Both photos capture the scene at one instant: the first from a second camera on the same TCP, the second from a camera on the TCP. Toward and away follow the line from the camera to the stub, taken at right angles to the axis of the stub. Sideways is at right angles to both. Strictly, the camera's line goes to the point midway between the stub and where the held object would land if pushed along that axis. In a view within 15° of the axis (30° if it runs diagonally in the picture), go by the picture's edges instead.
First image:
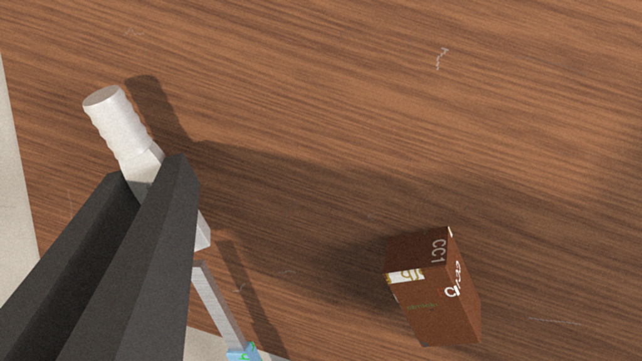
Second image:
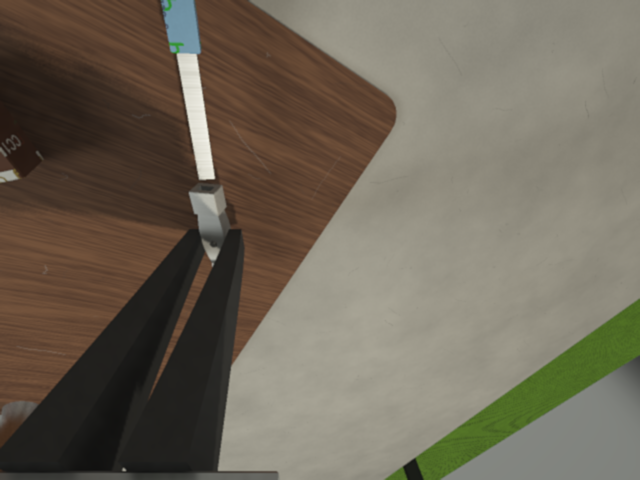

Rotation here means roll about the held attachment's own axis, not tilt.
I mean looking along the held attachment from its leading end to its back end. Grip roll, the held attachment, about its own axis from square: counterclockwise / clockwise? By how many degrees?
clockwise, 11°
